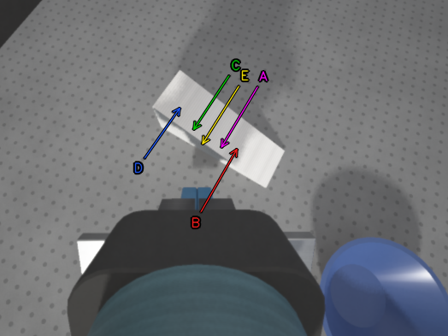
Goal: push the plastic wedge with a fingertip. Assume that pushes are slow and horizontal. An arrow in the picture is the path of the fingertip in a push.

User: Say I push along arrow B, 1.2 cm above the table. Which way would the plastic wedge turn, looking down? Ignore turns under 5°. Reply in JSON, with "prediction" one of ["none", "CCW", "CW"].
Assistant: {"prediction": "CCW"}
